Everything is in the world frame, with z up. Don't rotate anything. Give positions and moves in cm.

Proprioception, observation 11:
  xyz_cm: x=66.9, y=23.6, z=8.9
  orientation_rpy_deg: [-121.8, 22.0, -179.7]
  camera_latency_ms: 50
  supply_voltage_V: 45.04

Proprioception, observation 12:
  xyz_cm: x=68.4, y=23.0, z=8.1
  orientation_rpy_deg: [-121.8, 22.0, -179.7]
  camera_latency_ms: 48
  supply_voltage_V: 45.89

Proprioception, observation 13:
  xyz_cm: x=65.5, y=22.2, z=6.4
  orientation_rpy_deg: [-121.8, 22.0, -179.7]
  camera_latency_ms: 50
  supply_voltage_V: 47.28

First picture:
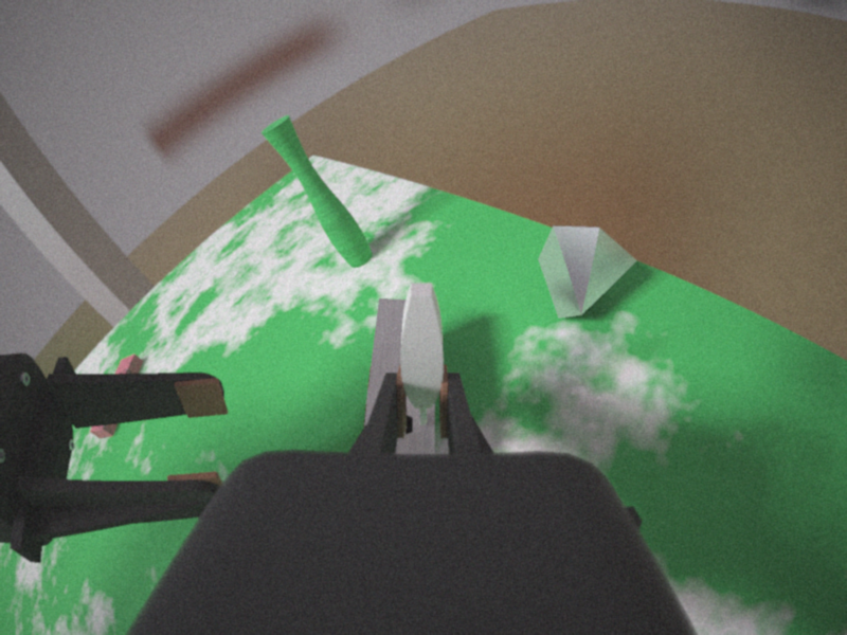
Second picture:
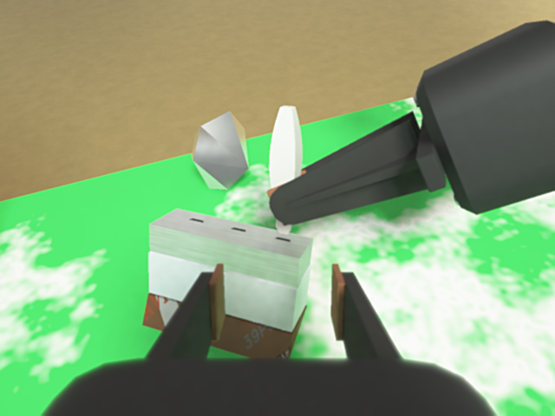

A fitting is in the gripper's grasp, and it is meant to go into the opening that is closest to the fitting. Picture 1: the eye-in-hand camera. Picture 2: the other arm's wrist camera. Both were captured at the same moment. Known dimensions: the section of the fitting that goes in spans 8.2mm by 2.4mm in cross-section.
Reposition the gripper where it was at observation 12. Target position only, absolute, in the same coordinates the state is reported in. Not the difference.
x=68.4, y=23.0, z=8.1
